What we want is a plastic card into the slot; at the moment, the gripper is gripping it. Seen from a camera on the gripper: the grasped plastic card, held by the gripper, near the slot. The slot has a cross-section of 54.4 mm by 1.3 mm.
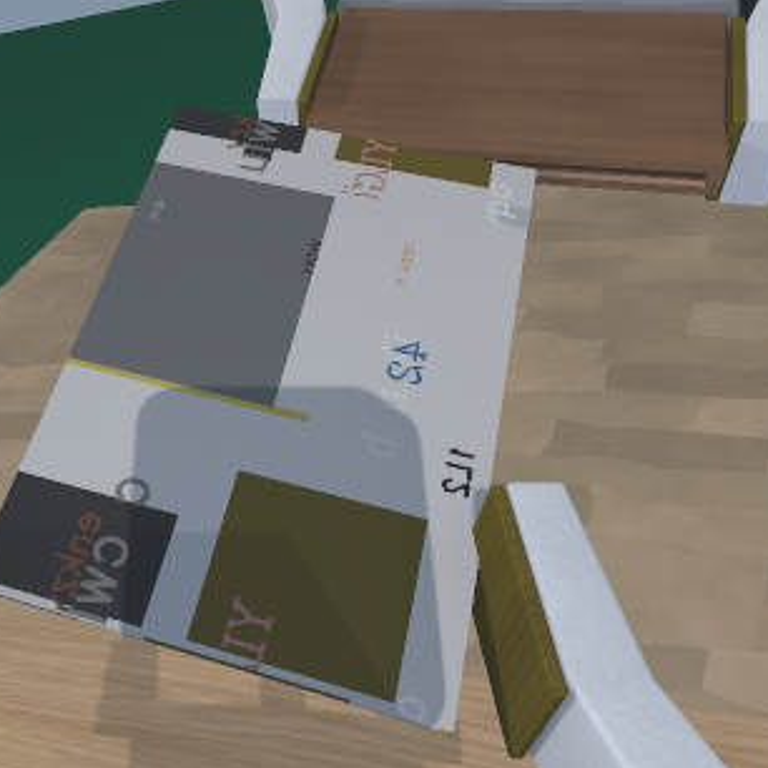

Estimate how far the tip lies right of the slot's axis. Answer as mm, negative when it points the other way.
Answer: -22
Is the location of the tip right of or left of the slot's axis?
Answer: left
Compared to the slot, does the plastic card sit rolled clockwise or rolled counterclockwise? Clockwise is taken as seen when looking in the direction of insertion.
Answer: clockwise
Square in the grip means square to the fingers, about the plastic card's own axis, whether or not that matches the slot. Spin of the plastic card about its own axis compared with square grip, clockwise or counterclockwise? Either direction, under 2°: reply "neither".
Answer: neither
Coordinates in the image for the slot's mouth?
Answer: (496, 166)
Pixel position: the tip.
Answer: (351, 137)
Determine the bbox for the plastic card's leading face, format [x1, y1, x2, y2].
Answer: [189, 105, 526, 171]
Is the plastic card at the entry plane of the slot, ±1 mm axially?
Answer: yes
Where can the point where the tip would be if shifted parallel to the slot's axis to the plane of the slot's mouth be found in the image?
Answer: (351, 136)
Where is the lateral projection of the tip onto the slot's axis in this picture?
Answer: (496, 167)
